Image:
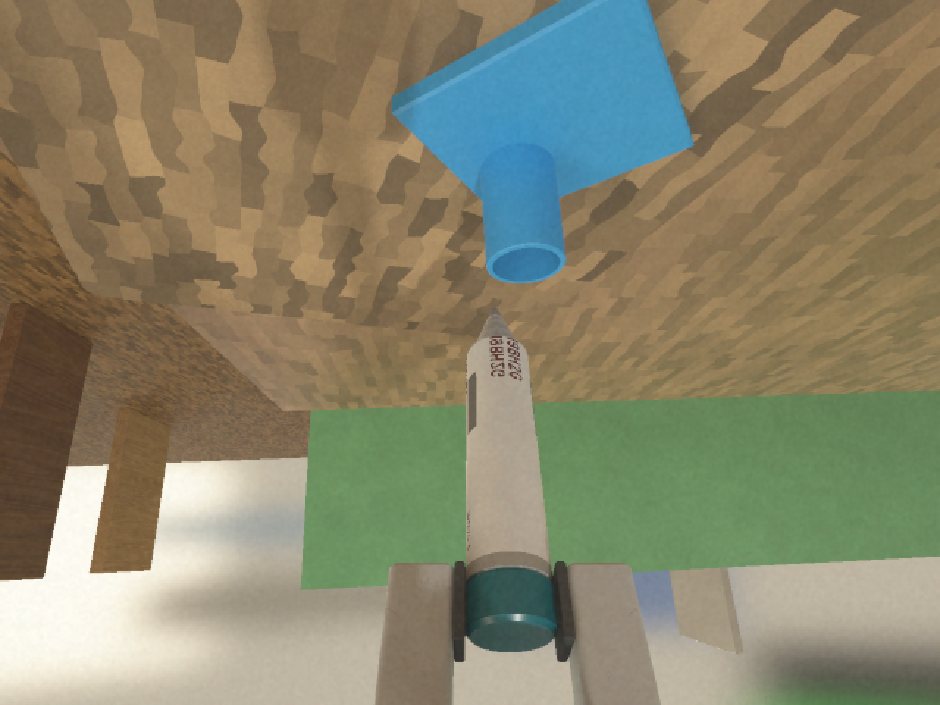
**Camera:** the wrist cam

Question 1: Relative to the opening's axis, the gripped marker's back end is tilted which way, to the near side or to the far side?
Near side

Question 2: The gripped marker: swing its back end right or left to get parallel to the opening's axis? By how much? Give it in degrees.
0°

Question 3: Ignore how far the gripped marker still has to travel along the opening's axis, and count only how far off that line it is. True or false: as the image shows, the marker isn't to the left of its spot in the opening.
False

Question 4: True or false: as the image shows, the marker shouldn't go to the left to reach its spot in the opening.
True

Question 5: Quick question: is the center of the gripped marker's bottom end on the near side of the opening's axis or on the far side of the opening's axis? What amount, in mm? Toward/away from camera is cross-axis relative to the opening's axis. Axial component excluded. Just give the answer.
Far side, 13.3 mm

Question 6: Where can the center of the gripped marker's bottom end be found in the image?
[494, 309]

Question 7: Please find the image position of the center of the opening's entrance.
[526, 265]

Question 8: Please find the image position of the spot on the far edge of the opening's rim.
[526, 280]

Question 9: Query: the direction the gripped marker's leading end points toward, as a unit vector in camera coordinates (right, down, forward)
[0.00, -0.68, 0.73]

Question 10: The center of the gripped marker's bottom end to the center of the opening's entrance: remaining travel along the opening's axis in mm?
8.5 mm

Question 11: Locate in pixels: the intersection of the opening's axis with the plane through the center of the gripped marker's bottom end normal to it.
[528, 289]

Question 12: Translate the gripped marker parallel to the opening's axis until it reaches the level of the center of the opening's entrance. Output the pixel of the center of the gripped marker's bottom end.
[493, 287]
